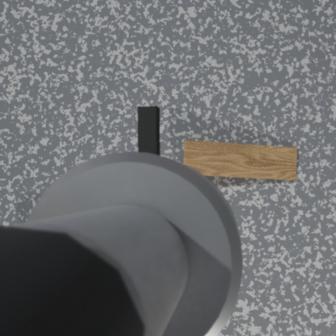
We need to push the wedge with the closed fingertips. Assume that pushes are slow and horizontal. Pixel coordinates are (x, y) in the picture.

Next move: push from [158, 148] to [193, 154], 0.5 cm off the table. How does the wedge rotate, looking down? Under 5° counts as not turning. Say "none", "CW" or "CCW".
none
